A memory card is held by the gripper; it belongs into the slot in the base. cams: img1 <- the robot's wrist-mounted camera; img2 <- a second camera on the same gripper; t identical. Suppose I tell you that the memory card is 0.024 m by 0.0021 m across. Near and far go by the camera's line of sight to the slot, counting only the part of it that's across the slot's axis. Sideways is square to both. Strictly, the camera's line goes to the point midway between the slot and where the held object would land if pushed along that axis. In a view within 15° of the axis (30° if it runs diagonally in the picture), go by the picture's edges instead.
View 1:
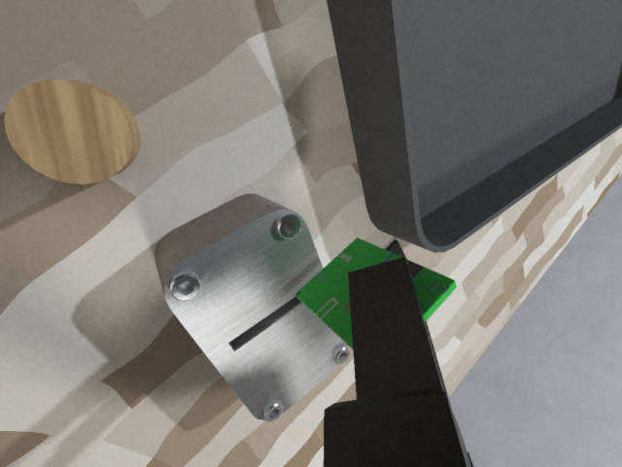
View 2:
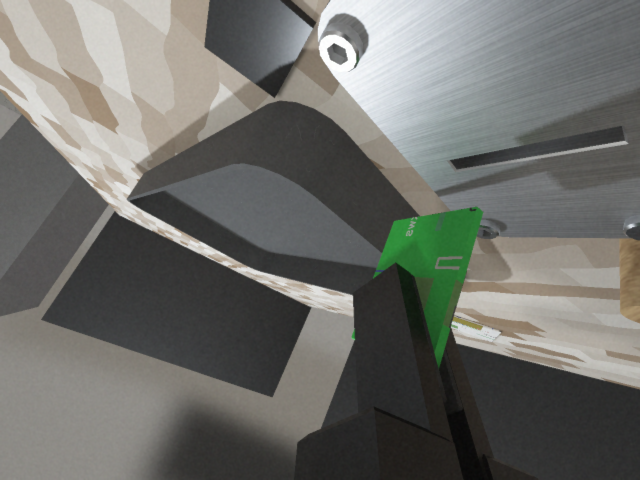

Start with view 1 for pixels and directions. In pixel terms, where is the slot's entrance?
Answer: [271, 319]
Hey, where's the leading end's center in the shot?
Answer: [328, 267]
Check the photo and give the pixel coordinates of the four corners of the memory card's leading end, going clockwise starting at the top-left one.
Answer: [294, 293], [356, 237], [359, 242], [298, 298]
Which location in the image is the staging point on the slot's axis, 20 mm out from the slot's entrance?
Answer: [305, 363]
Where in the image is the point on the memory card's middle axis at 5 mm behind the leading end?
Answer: [338, 273]
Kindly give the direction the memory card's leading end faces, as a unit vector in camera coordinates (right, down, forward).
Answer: [-0.52, -0.28, 0.81]
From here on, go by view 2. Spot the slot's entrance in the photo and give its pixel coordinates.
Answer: [521, 153]
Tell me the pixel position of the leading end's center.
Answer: [432, 216]
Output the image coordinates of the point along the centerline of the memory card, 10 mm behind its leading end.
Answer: [419, 255]
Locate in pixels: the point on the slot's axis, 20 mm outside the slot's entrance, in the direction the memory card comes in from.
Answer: [492, 259]
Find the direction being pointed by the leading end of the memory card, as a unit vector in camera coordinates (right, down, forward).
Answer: [0.38, -0.89, 0.26]
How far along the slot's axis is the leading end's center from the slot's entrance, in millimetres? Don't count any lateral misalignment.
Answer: 6.0 mm
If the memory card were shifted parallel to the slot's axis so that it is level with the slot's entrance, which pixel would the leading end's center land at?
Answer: [440, 194]
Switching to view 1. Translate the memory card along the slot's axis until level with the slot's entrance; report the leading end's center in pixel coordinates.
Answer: [317, 259]
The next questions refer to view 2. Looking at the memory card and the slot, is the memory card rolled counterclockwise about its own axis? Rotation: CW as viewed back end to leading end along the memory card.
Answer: yes
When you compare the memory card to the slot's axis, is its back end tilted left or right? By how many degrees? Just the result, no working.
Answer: right, 0.7 deg
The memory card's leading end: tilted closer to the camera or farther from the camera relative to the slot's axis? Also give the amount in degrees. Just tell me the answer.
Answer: closer, 1.0 deg
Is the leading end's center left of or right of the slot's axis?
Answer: left
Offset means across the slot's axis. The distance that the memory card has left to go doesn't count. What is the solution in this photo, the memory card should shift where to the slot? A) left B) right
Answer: B
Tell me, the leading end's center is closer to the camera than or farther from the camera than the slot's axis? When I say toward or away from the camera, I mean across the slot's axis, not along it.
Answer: farther
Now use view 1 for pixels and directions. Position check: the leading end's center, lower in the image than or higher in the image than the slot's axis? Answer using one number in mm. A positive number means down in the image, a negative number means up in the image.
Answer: -21.7
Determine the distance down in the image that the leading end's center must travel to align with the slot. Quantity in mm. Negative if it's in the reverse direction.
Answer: +21.7
